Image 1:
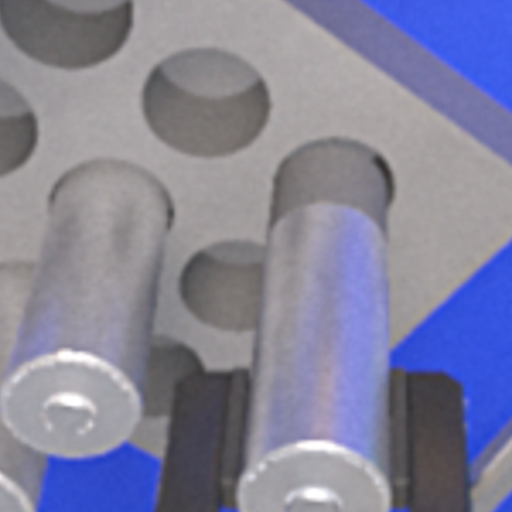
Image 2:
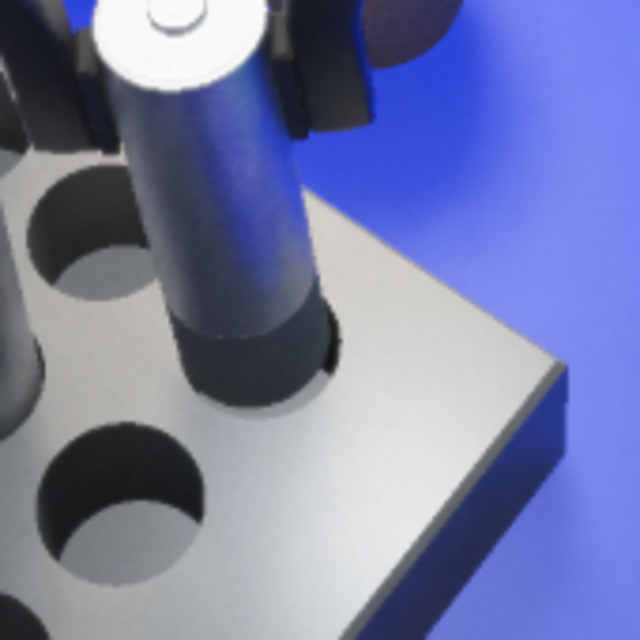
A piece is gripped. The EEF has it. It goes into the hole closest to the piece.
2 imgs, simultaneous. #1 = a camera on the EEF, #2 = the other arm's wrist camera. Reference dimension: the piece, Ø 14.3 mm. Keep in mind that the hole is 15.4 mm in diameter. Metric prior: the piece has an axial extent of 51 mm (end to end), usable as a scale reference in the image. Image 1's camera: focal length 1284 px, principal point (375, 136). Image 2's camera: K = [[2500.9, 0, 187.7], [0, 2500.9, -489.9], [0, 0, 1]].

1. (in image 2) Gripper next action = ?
Tilt the piece's back end 3° to the right, pivoting on its tip. Move the piece 0.5 mm to the right. Then guide it straight in.

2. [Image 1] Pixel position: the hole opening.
(333, 189)

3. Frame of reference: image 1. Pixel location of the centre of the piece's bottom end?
(329, 192)

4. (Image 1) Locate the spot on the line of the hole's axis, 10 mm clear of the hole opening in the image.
(336, 236)

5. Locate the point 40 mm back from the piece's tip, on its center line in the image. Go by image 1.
(317, 423)

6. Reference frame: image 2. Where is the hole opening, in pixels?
(259, 343)

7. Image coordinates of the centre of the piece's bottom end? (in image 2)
(253, 339)

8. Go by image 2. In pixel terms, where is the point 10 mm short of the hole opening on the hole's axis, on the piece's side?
(252, 284)

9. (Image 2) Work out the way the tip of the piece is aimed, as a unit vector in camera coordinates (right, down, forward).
[0.14, 0.74, 0.66]

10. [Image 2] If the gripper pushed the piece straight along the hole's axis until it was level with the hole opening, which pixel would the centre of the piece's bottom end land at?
(254, 343)

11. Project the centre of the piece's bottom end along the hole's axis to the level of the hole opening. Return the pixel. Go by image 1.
(329, 189)
